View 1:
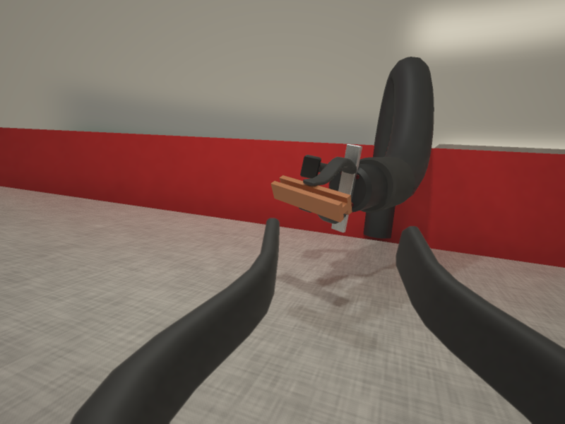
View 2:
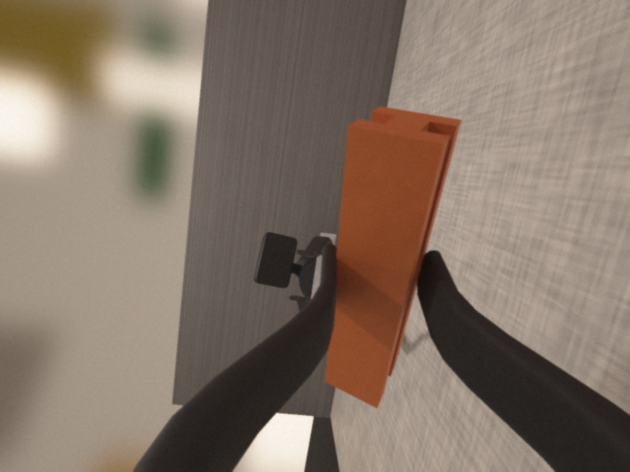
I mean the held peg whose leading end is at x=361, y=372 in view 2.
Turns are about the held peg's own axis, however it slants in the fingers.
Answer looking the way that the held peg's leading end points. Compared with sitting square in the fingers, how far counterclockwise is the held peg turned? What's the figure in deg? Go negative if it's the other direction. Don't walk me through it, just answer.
-25
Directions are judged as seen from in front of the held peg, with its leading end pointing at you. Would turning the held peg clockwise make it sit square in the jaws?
Yes
